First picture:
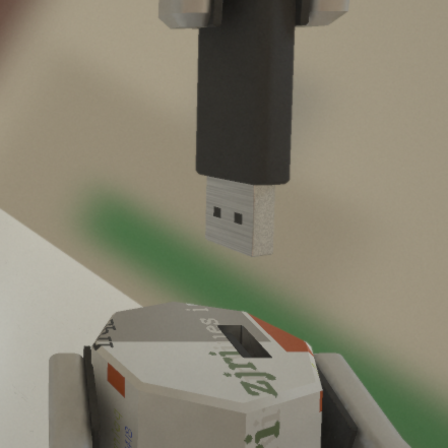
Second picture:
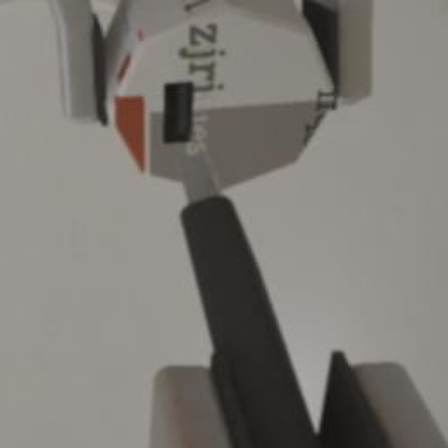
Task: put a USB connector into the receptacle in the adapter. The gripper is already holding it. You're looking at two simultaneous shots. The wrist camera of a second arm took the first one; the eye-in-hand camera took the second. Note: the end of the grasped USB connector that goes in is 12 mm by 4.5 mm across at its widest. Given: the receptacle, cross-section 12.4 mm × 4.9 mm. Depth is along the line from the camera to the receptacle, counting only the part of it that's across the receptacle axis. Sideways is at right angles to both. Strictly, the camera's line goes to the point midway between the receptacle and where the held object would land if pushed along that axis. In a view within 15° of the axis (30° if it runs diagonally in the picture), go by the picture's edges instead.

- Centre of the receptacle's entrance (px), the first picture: (242, 340)
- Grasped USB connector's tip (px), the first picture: (237, 246)
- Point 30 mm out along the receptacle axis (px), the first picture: (247, 168)
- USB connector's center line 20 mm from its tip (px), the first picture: (240, 131)
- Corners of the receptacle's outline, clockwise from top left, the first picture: (216, 325), (242, 325), (273, 358), (243, 358)
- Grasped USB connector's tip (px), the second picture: (202, 183)
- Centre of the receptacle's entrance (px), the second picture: (178, 113)
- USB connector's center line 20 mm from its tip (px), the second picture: (232, 284)
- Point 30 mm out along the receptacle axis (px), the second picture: (216, 243)
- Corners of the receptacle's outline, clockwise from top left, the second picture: (163, 83), (194, 80), (192, 142), (163, 144)
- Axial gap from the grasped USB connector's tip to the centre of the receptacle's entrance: 16.1 mm
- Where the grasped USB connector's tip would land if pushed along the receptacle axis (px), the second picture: (183, 119)
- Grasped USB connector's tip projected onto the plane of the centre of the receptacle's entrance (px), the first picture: (234, 336)

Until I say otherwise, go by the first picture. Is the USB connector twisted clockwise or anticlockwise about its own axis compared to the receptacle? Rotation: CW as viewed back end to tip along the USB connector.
Anticlockwise

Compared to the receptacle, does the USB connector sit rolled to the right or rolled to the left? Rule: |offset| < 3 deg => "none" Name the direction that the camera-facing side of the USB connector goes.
Right

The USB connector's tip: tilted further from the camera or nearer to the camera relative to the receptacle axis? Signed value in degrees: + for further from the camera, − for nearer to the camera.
0

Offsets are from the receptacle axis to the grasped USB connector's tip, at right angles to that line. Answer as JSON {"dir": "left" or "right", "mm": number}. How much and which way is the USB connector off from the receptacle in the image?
{"dir": "left", "mm": 1.3}

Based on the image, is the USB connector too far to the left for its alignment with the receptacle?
Yes
